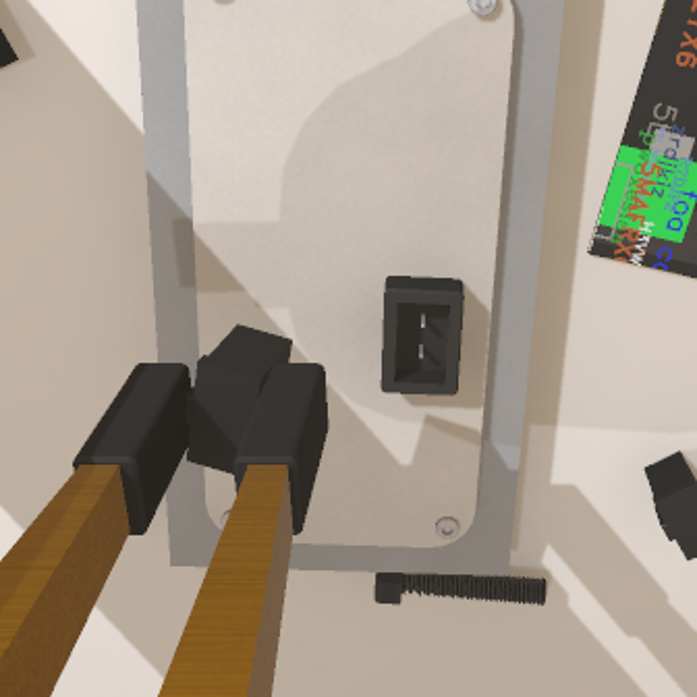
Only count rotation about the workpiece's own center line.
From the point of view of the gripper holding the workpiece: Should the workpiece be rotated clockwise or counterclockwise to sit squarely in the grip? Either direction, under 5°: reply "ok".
Counterclockwise
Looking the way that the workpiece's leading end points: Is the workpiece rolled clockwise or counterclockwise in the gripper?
Clockwise
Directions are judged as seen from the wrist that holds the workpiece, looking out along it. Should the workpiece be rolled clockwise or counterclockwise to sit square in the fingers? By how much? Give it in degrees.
13° counterclockwise
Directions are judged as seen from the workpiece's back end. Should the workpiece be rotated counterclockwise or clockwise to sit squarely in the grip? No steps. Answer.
Counterclockwise
